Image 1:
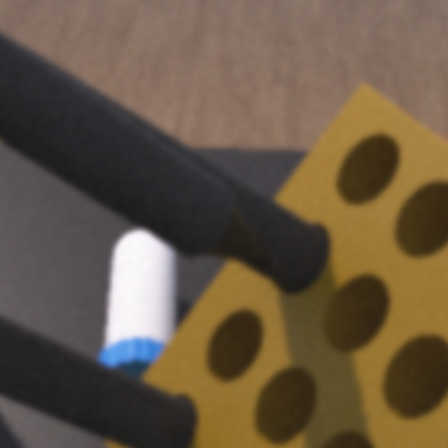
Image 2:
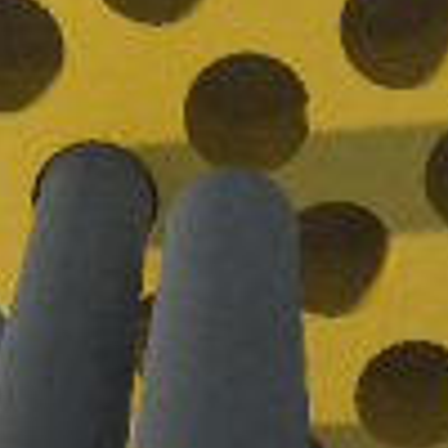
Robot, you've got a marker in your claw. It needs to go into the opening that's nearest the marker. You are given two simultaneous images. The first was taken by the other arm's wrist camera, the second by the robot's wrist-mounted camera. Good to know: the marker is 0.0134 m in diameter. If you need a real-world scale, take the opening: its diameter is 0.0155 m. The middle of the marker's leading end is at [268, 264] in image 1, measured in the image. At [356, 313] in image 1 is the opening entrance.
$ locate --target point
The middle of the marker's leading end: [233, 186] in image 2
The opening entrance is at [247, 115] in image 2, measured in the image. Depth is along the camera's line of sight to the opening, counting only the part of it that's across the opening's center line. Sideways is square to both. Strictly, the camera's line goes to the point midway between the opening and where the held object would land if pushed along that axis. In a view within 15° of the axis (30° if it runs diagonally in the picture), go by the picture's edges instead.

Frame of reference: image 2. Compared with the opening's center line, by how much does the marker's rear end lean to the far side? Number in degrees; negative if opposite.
-2

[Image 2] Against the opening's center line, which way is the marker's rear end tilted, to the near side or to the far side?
near side

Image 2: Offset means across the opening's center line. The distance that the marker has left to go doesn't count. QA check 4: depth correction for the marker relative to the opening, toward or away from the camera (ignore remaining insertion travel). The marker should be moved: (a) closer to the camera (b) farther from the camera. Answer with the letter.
a
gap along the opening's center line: 20.9 mm

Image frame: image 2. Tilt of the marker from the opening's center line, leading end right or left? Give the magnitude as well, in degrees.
1° right
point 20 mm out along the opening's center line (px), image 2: [250, 164]
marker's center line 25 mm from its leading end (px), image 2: [230, 255]
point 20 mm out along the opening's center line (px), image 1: [282, 269]
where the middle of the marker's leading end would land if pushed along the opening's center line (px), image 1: [345, 310]
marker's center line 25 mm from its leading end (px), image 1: [167, 197]
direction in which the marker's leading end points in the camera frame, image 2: [0.00, -0.36, 0.93]
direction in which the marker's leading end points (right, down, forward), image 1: [0.66, 0.35, 0.67]
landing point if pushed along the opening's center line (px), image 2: [231, 132]

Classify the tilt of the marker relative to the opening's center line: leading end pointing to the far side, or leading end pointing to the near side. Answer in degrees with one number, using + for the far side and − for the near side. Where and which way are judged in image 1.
0
